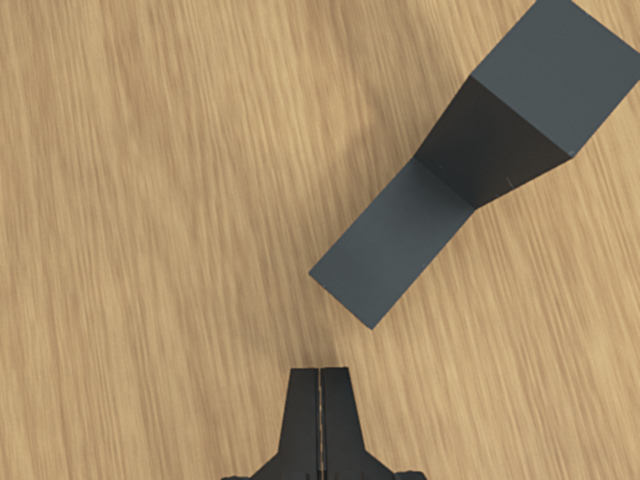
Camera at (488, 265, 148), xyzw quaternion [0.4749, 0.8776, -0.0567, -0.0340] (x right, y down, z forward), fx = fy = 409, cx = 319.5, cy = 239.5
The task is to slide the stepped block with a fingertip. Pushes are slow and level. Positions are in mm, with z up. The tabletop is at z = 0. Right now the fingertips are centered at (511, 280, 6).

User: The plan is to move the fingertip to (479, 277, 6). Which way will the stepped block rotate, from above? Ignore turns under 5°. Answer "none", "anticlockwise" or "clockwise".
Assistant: none
